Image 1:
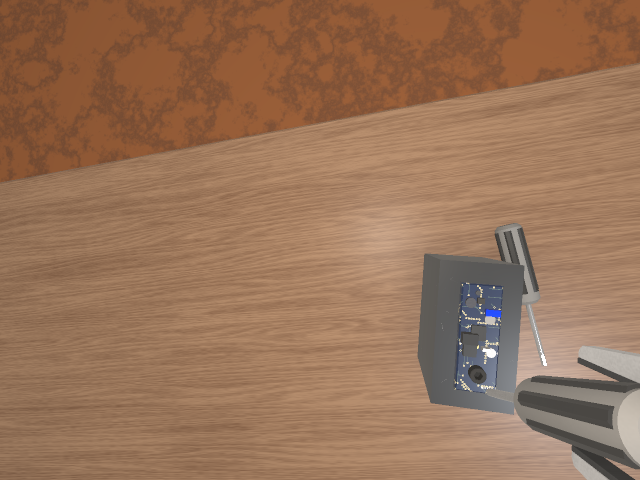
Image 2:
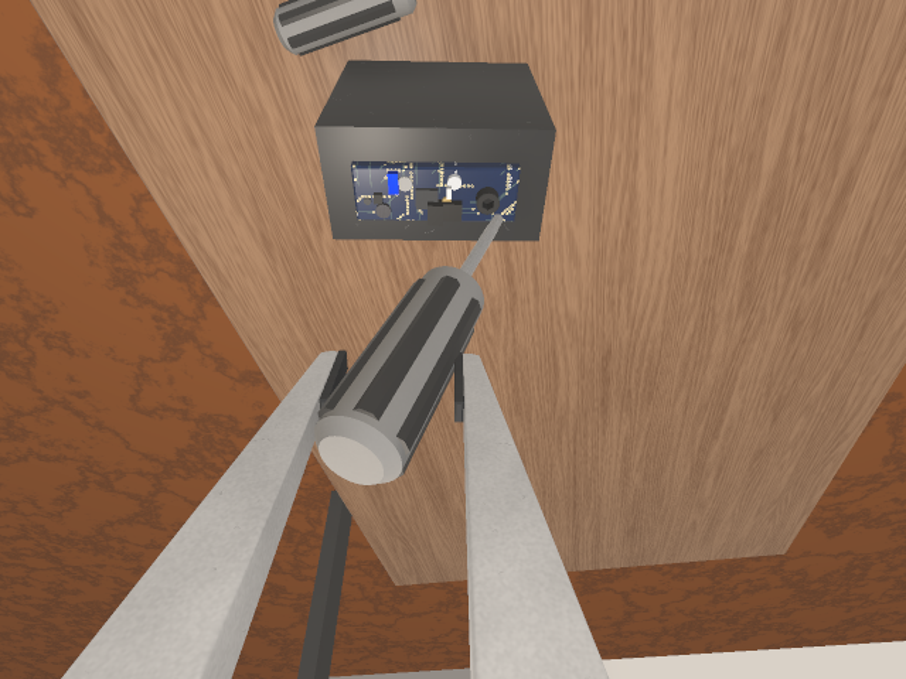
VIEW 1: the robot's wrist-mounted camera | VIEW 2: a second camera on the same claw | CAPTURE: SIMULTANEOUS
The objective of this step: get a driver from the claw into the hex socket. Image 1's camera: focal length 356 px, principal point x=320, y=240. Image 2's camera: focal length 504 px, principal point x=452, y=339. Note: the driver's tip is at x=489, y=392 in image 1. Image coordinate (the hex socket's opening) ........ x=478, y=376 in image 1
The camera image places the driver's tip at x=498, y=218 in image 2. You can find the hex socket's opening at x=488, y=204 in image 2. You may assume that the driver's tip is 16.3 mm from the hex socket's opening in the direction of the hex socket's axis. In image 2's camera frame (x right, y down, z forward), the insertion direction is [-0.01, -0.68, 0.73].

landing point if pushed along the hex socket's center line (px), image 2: x=495, y=199
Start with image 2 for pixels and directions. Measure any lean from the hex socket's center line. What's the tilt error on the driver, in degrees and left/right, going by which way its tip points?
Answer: 18° right
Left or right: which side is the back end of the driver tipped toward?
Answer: Left
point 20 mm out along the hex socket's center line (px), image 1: x=487, y=389
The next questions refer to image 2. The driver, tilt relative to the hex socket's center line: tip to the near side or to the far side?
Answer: far side
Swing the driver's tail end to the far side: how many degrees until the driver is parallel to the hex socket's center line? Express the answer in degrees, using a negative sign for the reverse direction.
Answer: 8
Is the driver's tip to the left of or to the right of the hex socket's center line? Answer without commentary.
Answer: right
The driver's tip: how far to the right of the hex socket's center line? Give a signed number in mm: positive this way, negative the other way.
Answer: 3
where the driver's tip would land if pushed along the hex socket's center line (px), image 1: x=482, y=381
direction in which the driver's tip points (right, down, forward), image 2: [0.32, -0.59, 0.74]
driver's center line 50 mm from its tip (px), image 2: x=460, y=280
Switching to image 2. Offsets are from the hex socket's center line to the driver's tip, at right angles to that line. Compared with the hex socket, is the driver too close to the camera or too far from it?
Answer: Too close
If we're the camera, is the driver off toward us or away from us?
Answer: toward us
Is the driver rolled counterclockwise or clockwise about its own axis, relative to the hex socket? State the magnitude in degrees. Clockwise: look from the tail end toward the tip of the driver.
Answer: Can't tell exactly from this view: somewhere between 39° clockwise and 8° clockwise. I'd look again from closer, or from another side.
